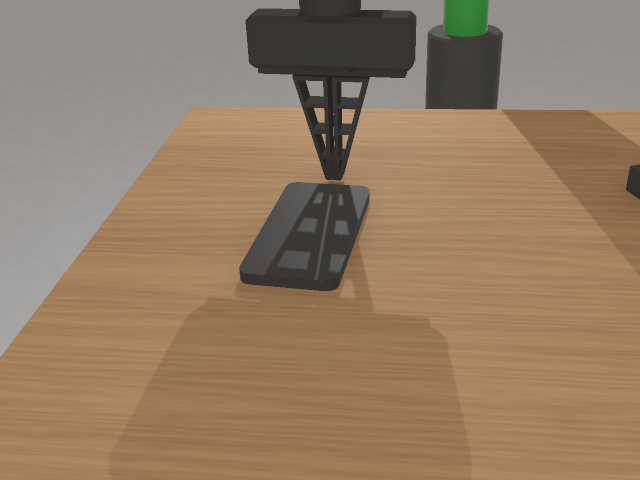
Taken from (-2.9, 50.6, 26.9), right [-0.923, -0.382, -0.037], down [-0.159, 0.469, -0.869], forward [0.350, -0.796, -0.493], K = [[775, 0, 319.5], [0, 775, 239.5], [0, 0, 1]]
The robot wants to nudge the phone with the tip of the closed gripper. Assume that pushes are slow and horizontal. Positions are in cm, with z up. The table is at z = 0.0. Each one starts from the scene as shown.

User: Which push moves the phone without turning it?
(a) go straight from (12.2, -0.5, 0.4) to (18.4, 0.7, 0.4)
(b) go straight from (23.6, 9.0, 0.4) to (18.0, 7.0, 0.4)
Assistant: (b)

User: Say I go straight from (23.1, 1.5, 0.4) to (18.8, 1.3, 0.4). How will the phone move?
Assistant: It slides, and turns clockwise by about 20° (seen from above).

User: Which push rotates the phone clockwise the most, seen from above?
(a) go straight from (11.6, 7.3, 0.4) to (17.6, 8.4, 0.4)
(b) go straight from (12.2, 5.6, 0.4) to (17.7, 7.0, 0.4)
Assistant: (a)

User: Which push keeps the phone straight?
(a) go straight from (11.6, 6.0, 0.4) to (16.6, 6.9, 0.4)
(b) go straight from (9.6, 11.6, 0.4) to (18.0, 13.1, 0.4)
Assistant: (a)

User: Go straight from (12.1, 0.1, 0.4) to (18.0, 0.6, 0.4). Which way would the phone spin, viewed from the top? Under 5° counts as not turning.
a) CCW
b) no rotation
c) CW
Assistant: a

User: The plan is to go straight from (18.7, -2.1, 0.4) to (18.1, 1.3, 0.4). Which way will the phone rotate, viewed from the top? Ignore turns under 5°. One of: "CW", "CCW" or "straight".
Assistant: straight
